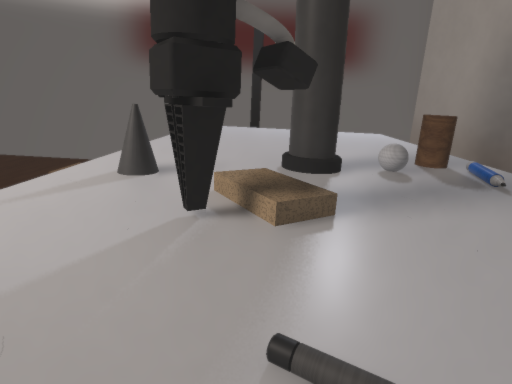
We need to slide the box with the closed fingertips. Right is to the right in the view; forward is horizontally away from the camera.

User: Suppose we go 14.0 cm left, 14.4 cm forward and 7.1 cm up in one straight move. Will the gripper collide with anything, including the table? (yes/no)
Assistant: no
